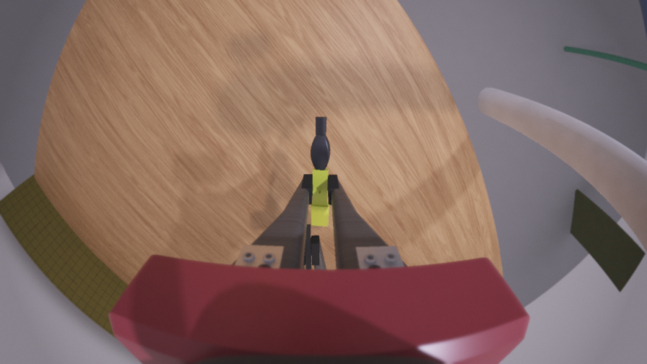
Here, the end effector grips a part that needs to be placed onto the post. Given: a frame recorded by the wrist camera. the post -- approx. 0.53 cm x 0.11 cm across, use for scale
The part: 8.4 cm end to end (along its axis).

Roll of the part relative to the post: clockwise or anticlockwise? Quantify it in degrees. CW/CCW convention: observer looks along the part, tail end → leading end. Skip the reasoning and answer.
Clockwise, 6°
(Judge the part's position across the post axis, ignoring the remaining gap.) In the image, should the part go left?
Yes
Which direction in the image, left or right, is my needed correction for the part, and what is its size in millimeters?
Left, 10.2 mm
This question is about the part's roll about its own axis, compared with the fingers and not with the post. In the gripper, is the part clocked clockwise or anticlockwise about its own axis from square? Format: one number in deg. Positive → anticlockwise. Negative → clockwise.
-6
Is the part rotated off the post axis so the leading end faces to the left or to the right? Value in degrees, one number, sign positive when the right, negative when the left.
0
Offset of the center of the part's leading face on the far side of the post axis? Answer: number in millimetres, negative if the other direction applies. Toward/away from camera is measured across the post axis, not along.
-1.4
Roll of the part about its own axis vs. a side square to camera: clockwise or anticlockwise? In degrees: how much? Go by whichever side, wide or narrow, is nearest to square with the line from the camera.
Clockwise, 6°
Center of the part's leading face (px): (319, 223)
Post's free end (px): (307, 224)
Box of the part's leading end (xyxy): [311, 219, 328, 226]
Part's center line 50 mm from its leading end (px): (320, 164)
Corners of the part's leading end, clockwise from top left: (312, 219), (328, 220), (327, 226), (311, 225)
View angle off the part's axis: 56°
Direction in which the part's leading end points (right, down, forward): [-0.01, 0.91, 0.40]
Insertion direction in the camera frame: [-0.01, 0.91, 0.40]
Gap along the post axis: 2.4 mm
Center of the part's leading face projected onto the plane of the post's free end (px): (319, 225)
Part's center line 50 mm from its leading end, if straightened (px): (320, 164)
